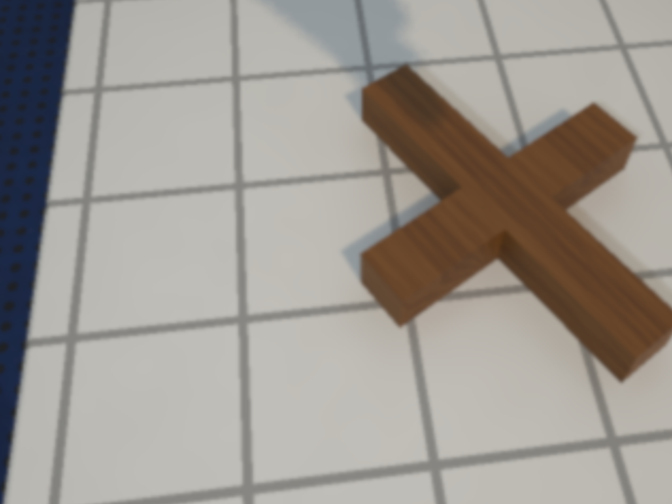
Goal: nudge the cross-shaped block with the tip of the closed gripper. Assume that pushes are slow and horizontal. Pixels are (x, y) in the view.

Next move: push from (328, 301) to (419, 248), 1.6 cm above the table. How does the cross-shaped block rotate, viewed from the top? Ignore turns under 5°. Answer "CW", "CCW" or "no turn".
no turn
